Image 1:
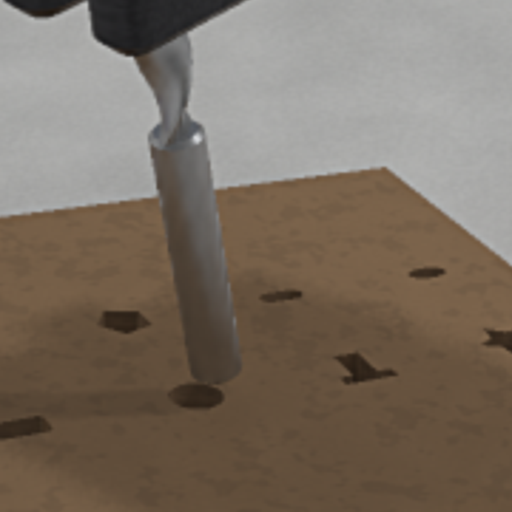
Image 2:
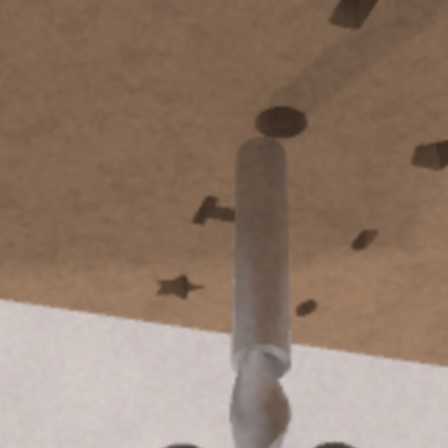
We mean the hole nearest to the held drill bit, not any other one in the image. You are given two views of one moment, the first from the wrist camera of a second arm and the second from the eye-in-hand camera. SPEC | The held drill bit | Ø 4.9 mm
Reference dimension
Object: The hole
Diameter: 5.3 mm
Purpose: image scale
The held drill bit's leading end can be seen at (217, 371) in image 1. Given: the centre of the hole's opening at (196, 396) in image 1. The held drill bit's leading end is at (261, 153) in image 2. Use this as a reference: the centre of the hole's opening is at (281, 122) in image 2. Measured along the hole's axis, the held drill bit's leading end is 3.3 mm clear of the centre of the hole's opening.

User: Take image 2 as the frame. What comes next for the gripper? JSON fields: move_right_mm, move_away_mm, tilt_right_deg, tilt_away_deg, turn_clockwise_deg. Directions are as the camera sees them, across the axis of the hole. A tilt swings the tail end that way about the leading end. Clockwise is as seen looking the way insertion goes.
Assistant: {"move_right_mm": 2.0, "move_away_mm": -0.4, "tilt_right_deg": 1, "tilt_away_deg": 15, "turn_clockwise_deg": 0}
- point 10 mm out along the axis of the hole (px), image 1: (200, 302)
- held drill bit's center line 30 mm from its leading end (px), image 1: (171, 107)
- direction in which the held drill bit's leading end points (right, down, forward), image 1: [0.01, 0.76, 0.66]
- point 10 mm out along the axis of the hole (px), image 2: (284, 208)
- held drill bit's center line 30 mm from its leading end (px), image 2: (261, 390)
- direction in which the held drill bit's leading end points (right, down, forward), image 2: [0.01, -0.73, 0.69]
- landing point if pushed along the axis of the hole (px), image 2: (260, 126)
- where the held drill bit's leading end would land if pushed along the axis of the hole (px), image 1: (215, 402)
